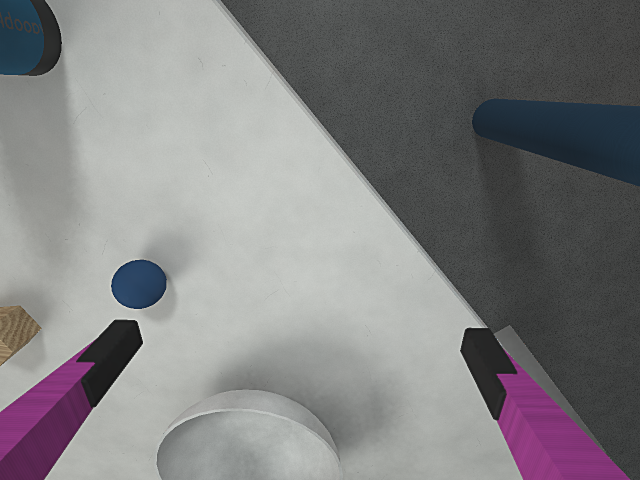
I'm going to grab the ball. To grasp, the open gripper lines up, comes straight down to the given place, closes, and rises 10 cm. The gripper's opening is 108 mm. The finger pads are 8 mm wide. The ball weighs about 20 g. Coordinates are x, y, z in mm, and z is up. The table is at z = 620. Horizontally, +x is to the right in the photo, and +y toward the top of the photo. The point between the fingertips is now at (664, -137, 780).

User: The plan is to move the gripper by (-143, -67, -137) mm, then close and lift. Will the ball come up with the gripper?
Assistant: Yes.

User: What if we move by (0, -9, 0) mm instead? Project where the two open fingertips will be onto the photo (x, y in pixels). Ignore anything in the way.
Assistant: (147, 350) and (457, 358)

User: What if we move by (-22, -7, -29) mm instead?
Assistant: (129, 299) and (381, 304)

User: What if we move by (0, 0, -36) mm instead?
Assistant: (183, 278) and (432, 282)

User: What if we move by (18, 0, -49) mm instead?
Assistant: (232, 263) and (463, 267)

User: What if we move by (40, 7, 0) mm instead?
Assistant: (257, 317) and (594, 324)

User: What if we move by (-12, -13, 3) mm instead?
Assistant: (112, 366) and (423, 375)

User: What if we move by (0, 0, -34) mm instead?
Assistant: (182, 280) and (433, 285)
